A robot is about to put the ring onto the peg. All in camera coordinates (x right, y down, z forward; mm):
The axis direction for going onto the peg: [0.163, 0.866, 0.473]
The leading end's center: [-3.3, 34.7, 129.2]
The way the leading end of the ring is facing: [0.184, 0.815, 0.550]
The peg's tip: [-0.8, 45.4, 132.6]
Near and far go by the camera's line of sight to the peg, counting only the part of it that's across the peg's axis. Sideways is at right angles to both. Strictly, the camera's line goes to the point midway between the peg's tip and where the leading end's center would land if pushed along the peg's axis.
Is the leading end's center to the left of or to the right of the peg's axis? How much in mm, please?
0 mm

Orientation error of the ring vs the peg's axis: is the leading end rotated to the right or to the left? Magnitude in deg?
Right, 2°

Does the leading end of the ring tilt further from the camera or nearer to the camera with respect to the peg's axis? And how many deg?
Further, 5°

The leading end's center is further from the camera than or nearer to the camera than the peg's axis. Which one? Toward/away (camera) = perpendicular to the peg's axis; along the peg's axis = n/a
Further
